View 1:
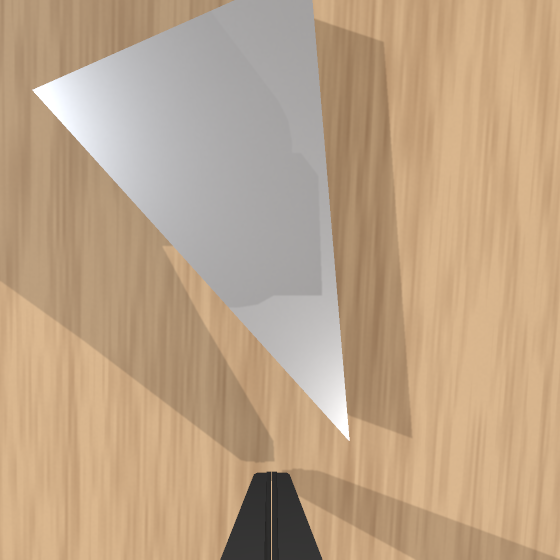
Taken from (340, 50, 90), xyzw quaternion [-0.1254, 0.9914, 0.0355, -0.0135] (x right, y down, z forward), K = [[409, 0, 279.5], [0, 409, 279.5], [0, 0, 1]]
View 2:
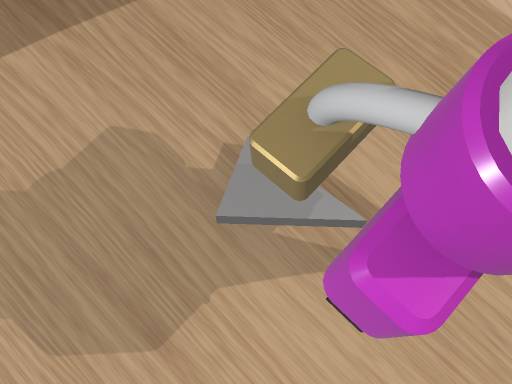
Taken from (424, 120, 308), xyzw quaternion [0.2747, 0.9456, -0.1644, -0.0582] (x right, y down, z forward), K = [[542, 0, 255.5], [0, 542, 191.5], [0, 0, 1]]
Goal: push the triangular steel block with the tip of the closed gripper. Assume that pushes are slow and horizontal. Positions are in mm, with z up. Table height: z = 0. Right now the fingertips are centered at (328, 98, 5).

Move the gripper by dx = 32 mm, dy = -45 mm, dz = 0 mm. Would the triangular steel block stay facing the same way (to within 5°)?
Yes.
